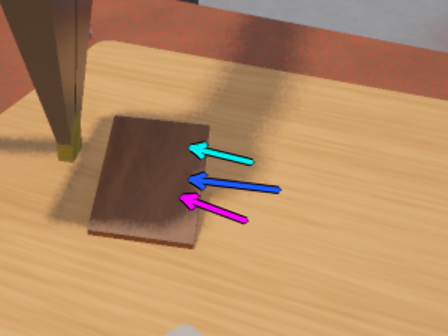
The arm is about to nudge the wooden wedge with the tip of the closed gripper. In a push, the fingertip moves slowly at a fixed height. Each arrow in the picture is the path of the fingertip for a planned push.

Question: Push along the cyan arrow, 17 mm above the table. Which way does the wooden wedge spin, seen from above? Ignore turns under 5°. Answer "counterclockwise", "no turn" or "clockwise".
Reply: counterclockwise
